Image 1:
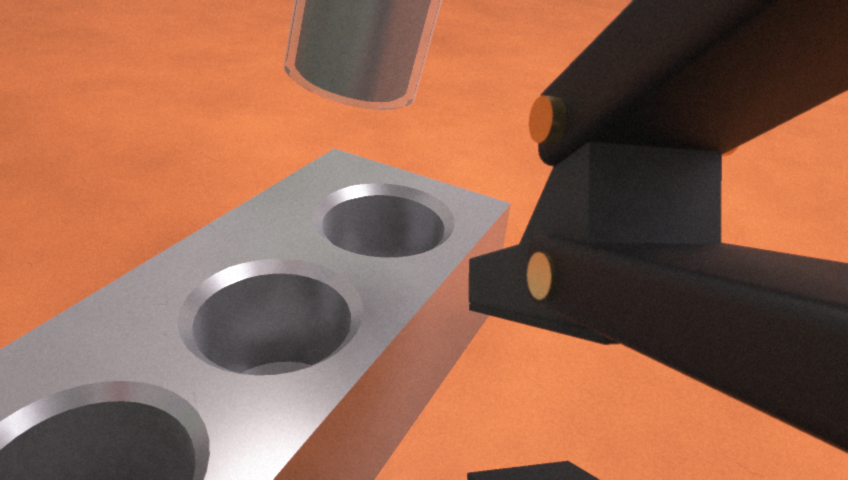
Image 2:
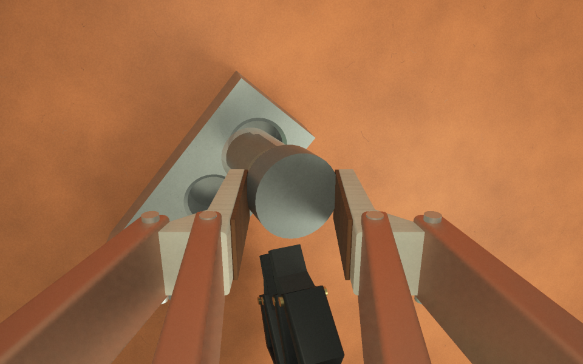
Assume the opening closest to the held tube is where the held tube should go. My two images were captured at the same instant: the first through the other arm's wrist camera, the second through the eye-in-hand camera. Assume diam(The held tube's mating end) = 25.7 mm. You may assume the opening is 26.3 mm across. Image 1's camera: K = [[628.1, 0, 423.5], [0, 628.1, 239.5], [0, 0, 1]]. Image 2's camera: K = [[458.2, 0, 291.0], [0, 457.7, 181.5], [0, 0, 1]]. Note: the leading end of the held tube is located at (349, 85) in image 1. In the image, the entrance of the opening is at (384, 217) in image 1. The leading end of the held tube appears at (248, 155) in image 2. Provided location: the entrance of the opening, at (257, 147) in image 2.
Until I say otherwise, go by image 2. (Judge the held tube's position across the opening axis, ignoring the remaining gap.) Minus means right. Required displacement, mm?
-5.4 mm
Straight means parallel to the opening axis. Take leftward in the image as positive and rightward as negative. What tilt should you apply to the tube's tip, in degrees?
-11°
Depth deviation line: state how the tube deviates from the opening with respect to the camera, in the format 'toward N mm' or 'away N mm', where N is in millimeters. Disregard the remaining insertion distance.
toward 6.5 mm
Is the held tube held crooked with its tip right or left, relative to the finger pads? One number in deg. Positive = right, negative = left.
-22
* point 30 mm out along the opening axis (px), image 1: (391, 80)
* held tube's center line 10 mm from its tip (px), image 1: (361, 34)
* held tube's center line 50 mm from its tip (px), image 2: (291, 191)
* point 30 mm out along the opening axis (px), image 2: (266, 165)
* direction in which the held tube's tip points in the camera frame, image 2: [-0.38, -0.31, 0.87]
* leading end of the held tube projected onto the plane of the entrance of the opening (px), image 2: (243, 139)
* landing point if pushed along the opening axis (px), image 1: (347, 208)
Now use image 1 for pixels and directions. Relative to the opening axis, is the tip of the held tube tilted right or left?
left
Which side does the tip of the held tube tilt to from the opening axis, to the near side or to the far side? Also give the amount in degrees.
near side, 3 degrees
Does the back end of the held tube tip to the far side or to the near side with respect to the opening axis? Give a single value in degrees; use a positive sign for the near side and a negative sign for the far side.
-3
